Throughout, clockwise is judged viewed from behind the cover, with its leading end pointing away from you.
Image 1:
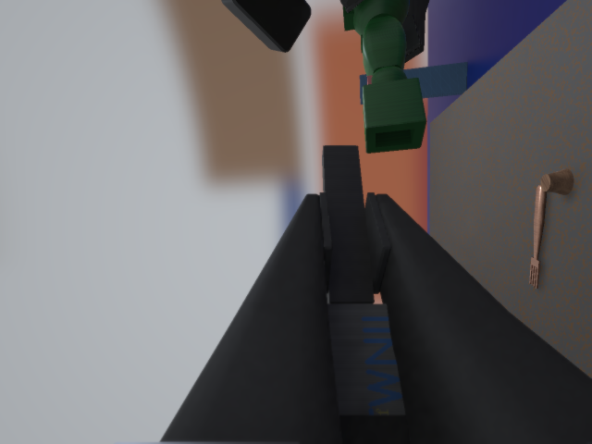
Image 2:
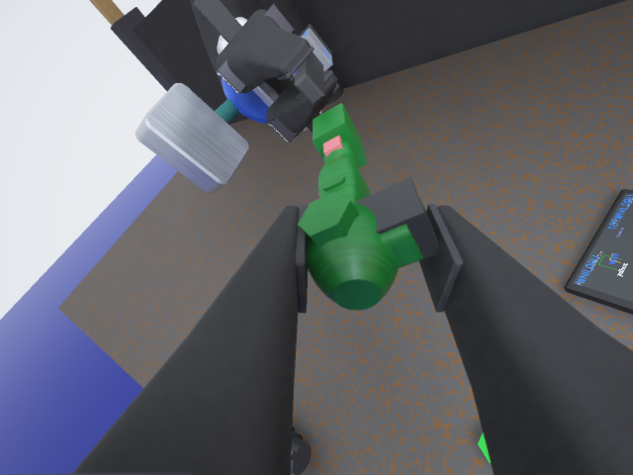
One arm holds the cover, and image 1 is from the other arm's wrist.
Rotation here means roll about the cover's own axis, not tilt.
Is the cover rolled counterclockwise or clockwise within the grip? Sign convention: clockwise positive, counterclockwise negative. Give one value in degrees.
-30
